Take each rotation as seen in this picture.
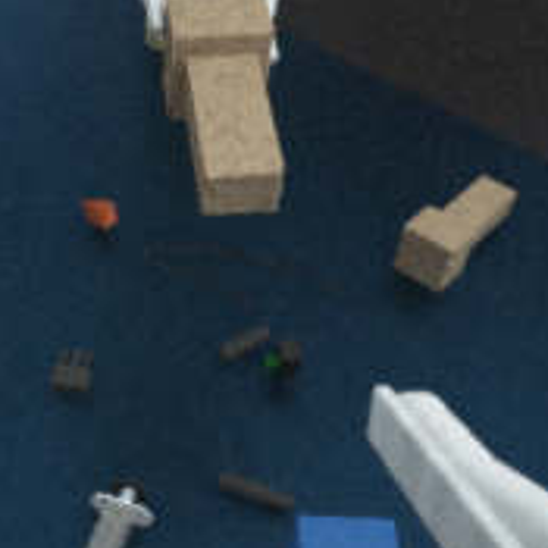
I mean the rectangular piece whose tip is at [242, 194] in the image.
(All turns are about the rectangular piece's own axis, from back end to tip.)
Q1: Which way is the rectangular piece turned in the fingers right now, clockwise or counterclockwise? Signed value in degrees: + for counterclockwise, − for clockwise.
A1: 19.1
